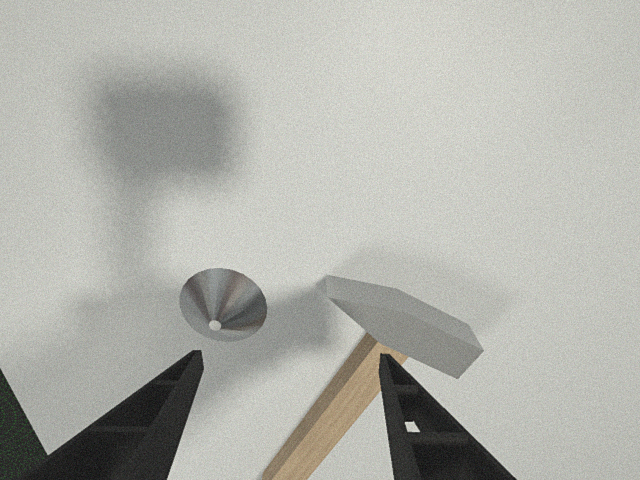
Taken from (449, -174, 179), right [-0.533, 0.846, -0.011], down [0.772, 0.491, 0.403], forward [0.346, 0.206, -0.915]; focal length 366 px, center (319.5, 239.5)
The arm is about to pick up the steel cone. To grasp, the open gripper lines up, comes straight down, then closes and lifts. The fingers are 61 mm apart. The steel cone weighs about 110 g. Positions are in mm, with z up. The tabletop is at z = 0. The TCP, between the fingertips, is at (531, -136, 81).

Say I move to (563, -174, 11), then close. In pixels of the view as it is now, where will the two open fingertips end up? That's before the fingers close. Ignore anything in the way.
(152, 277) and (267, 279)

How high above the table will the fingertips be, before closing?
11 mm

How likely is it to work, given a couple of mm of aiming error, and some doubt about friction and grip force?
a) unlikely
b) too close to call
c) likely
a

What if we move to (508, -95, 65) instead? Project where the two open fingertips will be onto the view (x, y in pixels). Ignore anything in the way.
(335, 338) and (494, 341)

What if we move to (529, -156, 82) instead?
(148, 334) and (333, 337)

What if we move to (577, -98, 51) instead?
(253, 412) and (379, 414)
